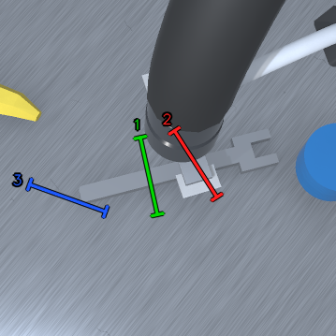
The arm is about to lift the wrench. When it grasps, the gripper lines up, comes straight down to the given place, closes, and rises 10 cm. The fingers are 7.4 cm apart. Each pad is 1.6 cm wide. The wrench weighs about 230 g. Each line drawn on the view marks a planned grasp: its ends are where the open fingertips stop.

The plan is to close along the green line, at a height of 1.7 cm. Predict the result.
The fingers miss it, and close on air.
